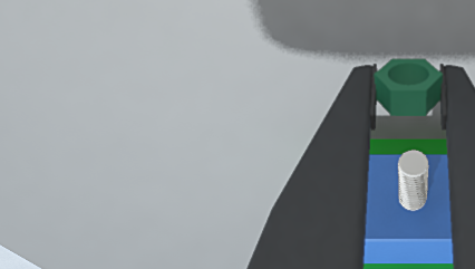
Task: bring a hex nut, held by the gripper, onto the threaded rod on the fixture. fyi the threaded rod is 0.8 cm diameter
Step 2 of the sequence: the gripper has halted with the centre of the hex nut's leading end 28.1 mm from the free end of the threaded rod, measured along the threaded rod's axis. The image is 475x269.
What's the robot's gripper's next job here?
Tilt the hex nut's tail end 19.9 deg to the near side, pivoting on its leading end. Shift the hex nut 1.3 mm right. Then push it straight on.

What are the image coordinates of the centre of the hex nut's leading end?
(408, 99)

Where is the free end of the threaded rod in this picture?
(413, 162)

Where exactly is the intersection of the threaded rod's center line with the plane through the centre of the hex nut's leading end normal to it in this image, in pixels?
(414, 99)

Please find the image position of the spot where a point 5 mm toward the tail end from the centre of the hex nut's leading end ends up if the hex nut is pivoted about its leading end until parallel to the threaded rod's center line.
(408, 86)

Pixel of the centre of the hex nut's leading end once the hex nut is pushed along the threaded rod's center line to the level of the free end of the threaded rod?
(408, 163)

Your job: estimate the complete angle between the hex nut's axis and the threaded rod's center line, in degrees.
19.9 deg
